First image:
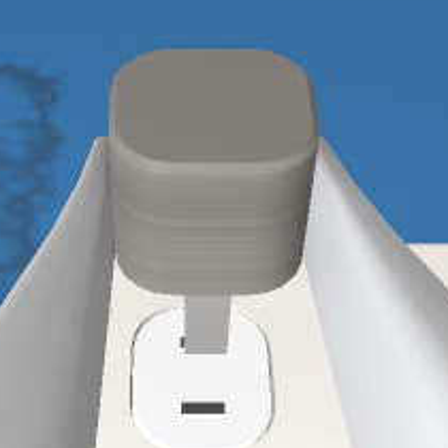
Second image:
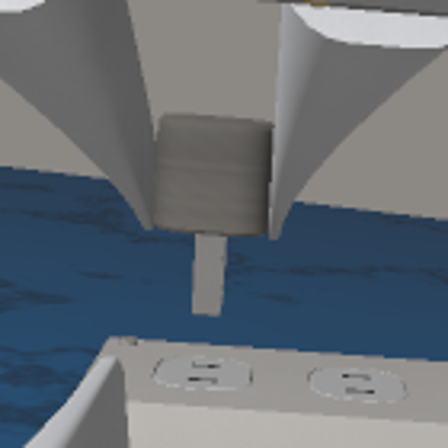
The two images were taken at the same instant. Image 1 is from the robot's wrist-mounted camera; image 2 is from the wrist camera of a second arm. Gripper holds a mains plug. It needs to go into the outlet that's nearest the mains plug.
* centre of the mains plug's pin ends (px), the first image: [204, 317]
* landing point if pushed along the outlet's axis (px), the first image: [202, 374]
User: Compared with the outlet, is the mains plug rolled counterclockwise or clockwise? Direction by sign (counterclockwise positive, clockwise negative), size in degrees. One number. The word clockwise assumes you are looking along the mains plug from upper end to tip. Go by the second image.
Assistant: 0
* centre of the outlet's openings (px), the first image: [201, 374]
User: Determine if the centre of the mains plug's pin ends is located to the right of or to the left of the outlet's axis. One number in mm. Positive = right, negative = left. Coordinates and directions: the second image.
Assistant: 0.0
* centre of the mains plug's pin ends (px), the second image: [207, 309]
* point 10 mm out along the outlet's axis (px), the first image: [203, 337]
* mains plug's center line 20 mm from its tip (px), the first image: [208, 227]
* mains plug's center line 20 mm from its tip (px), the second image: [212, 222]
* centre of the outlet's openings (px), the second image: [204, 372]
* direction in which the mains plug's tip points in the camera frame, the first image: [0.00, 0.68, 0.73]
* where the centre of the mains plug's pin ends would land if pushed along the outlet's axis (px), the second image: [204, 372]
